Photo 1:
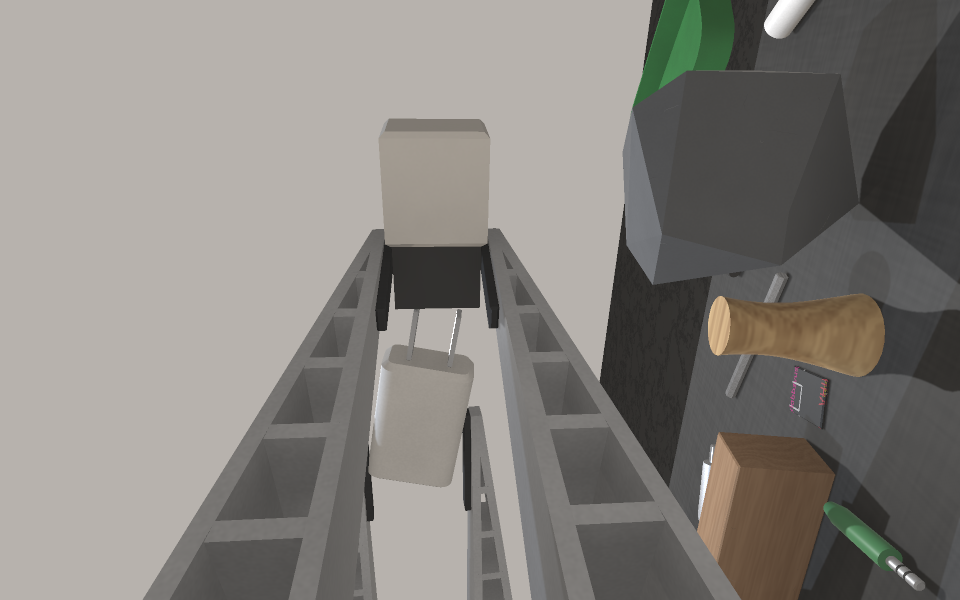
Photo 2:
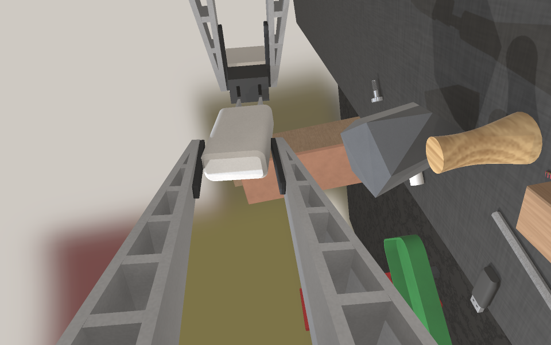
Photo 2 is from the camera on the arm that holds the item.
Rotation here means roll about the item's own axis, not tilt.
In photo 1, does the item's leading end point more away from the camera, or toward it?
Toward

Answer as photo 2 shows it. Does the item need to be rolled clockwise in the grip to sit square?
Yes

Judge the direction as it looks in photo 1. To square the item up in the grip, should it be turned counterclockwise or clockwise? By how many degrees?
Counterclockwise, 10°
